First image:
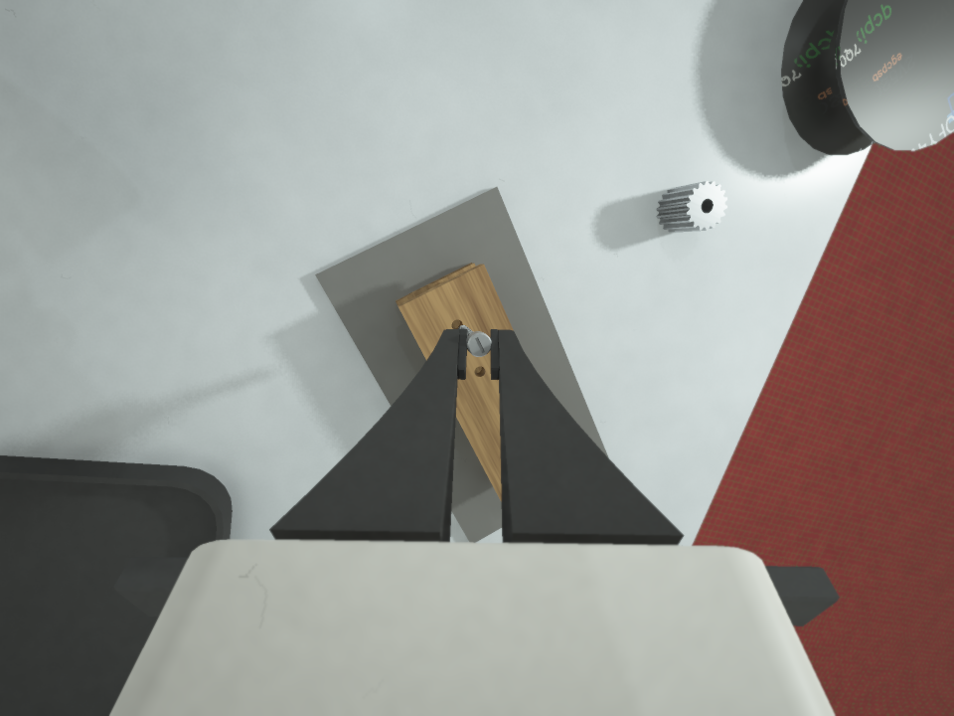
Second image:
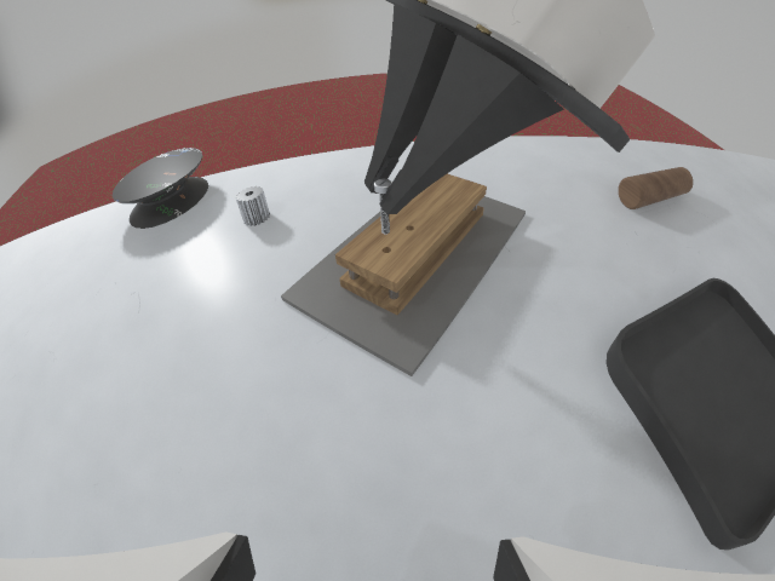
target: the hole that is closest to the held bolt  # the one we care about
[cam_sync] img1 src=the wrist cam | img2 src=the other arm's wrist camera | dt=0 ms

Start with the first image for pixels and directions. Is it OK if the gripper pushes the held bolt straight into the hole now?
Yes. It's lined up and straight, so guide it straight in.
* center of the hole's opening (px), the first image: (457, 325)
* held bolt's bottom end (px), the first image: (462, 330)
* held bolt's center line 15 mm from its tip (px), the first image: (471, 338)
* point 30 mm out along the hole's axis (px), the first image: (474, 340)
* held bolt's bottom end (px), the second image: (385, 231)
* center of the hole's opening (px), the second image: (386, 250)
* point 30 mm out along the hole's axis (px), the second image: (383, 197)
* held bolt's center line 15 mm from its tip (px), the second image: (384, 205)
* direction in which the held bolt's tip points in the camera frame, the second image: [0.04, 0.68, 0.73]
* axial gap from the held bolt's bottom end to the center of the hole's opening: 11.2 mm
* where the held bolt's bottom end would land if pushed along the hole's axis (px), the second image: (386, 250)
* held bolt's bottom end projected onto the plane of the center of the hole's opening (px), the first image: (456, 325)
